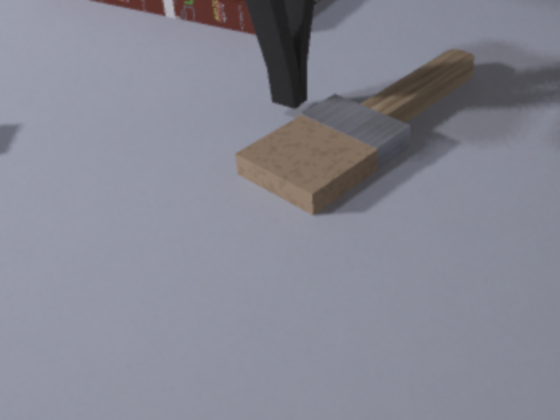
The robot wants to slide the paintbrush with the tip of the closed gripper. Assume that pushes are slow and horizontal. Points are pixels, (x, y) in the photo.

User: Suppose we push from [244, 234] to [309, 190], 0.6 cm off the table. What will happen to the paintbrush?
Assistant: It slides along with almost no turn.
